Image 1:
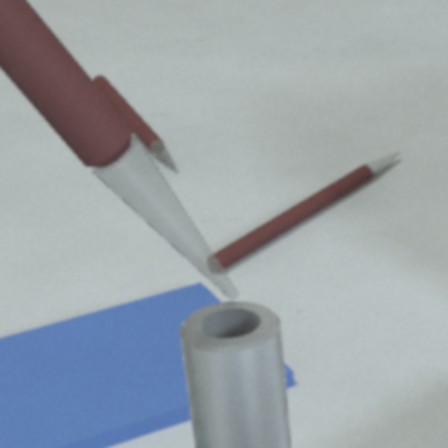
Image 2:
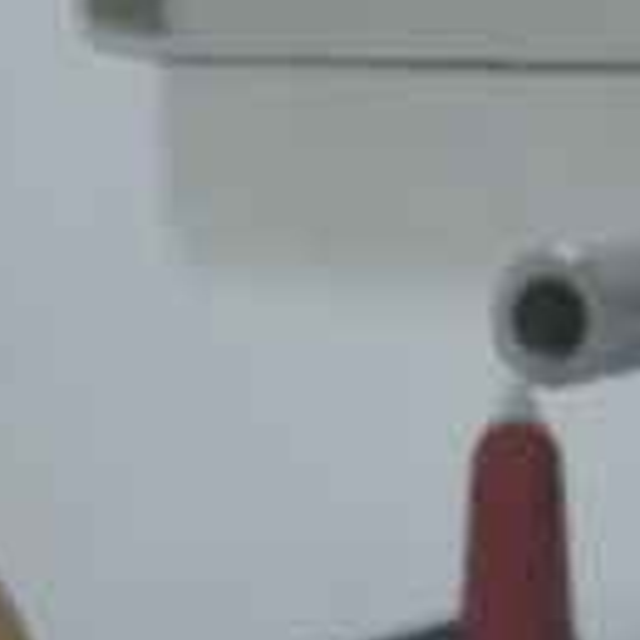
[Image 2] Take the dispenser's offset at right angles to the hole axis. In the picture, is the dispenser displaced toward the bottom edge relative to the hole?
Yes
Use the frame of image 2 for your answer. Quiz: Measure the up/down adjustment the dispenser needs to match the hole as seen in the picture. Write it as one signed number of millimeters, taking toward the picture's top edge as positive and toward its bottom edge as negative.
+3.6 mm
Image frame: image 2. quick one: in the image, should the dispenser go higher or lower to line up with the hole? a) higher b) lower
a
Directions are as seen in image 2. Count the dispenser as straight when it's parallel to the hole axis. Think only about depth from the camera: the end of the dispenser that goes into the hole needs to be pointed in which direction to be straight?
Toward the camera
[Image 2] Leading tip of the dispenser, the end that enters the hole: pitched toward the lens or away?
Away
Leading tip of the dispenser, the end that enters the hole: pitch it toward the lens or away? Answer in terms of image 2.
Toward the lens
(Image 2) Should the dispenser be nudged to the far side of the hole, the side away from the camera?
No
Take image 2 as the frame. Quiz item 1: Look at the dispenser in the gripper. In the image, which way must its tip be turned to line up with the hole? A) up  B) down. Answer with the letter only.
B
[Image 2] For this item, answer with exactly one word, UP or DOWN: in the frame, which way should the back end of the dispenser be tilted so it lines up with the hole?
UP
